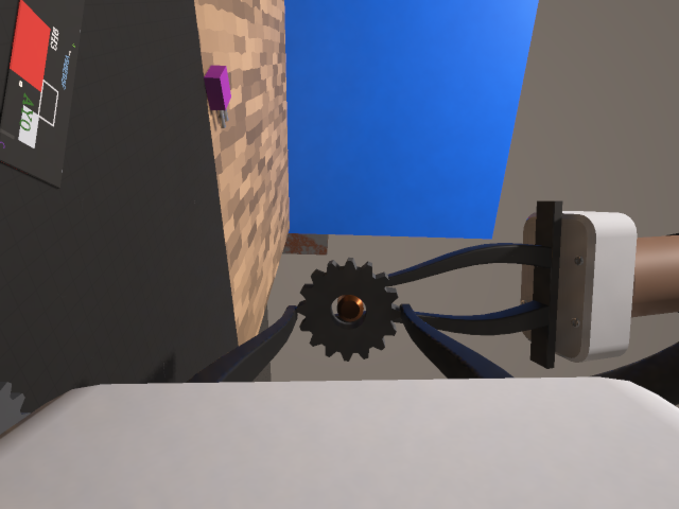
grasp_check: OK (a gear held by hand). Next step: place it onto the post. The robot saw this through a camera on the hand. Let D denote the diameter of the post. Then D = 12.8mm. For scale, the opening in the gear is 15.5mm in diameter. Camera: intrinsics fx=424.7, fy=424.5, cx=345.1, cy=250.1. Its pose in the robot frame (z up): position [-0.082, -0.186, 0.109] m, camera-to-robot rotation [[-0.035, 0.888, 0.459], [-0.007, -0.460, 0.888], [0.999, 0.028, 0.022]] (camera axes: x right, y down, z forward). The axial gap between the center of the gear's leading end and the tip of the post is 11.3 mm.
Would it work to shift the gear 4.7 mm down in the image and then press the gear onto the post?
Not yet. Swing the gear's tail end 3° right, pivoting on its leading end. Then make that move, and guide it straight on.
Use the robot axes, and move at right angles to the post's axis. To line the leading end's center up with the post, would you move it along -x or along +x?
+x
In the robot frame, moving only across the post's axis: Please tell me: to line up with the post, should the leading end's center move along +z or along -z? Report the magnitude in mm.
+z, 0.7 mm
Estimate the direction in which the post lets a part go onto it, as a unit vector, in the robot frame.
[0.34, 0.94, 0.02]
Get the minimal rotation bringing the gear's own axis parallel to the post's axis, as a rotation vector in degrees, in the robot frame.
[-3, 1, -2]
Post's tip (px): [350, 309]
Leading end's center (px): [349, 306]
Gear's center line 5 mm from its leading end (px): [348, 309]
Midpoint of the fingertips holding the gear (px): [348, 310]
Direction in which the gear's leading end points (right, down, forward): [0.06, -0.17, 0.98]
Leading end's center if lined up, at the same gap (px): [350, 316]
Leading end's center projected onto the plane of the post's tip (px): [349, 300]
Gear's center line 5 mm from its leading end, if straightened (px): [349, 309]
